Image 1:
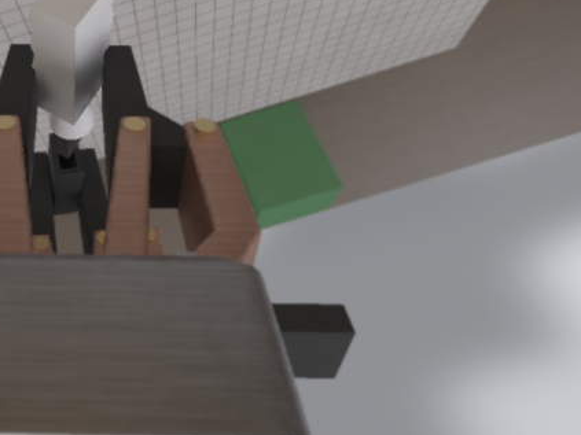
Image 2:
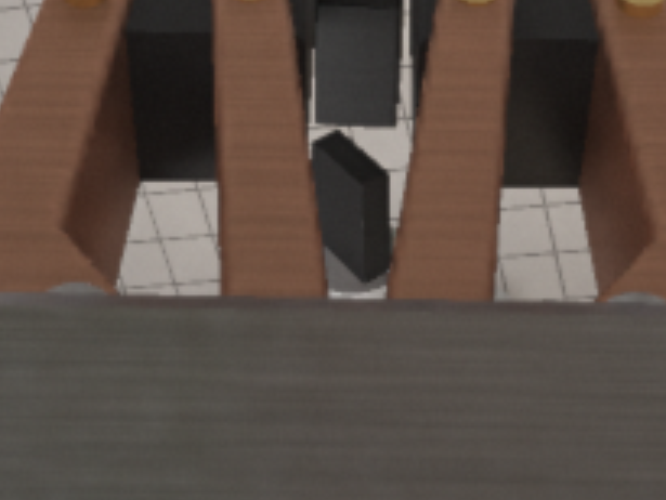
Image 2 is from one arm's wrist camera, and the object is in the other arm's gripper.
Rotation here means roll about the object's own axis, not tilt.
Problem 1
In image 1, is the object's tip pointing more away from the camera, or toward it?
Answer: Away

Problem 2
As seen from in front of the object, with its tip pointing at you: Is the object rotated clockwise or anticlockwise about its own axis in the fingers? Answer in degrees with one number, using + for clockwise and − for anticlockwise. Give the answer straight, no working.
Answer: -30.6
